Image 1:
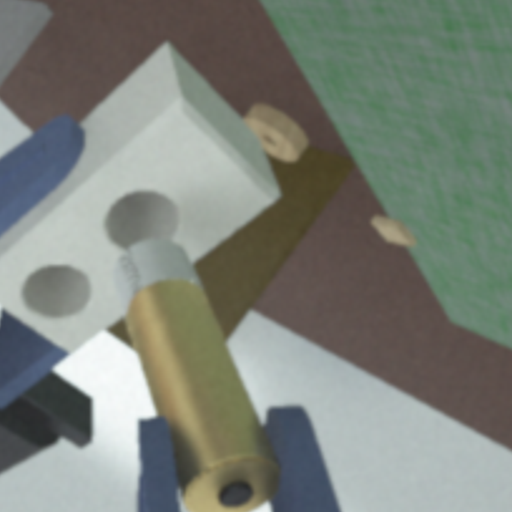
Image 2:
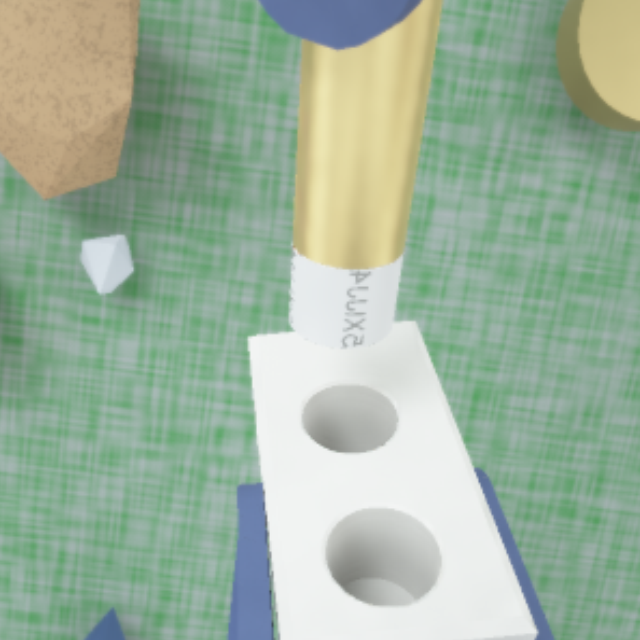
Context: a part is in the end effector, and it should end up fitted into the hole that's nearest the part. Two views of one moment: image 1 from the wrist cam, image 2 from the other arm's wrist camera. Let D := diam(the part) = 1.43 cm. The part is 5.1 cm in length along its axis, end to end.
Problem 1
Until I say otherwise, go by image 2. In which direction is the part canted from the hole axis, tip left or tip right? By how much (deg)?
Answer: 3° left
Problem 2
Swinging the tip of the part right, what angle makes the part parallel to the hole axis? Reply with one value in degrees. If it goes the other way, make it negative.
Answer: +3
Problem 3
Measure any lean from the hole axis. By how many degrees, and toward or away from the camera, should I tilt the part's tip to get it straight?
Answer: 7 degrees, away from the camera.
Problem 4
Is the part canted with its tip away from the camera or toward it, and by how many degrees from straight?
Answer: Tip toward the camera, 7°
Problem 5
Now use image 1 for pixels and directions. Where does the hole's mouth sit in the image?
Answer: (142, 223)
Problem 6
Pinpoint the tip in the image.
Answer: (150, 269)
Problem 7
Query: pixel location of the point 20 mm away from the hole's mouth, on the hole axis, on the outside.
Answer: (152, 288)
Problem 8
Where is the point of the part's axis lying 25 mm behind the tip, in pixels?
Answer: (186, 364)
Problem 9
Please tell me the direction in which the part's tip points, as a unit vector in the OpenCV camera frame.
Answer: [-0.18, -0.66, 0.73]
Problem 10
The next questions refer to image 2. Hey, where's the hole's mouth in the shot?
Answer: (349, 414)
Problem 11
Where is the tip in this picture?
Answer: (340, 321)
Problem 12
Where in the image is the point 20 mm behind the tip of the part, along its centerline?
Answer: (354, 181)
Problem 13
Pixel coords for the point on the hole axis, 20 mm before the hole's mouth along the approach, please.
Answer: (354, 312)
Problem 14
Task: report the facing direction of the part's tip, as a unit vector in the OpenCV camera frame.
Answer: [-0.01, 0.79, 0.61]
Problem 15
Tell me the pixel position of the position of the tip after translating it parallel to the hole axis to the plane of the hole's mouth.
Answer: (337, 409)
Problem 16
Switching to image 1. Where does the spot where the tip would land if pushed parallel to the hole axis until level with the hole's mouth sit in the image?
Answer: (142, 214)
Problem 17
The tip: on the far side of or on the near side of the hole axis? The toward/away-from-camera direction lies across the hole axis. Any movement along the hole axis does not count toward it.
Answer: Near side
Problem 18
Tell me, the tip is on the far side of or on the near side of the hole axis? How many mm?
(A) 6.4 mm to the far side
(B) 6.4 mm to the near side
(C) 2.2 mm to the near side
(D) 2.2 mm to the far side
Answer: C
